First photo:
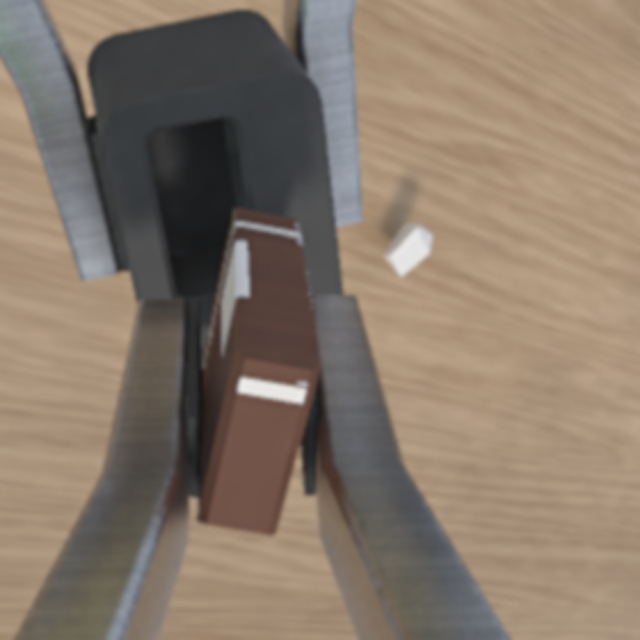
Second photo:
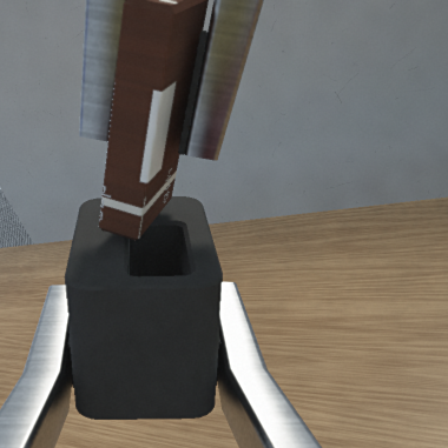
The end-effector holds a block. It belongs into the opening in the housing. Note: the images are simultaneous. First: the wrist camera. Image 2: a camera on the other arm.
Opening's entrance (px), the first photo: (205, 214)
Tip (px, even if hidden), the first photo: (249, 286)
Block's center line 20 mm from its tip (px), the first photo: (252, 354)
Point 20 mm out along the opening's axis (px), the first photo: (232, 288)
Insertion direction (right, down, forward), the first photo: [-0.16, -0.51, 0.84]
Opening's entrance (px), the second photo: (157, 245)
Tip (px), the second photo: (136, 215)
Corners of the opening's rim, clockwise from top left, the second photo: (128, 222), (182, 221), (192, 273), (127, 274)
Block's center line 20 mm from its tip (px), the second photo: (151, 118)
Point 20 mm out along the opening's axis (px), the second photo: (157, 139)
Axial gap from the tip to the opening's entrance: 2.1 mm
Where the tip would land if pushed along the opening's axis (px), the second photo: (136, 225)
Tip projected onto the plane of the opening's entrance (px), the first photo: (246, 278)
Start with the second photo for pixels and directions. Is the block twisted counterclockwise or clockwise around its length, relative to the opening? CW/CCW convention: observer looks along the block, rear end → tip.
Clockwise
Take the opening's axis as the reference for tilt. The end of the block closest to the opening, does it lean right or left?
It leans left.
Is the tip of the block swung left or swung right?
It's swung left.
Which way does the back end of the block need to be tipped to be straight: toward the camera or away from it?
The back end needs to be tipped away from the camera.
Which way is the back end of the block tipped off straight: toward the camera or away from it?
The back end is tipped toward the camera.
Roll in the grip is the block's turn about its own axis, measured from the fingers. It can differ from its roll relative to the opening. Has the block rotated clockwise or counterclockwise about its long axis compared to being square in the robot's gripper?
Clockwise
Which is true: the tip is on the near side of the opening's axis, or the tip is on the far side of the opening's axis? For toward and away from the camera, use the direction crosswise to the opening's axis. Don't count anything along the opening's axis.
Far side
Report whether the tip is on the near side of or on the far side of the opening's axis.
Far side
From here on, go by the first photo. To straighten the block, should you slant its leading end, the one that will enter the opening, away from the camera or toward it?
toward
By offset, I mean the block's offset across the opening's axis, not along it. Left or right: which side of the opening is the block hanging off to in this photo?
right
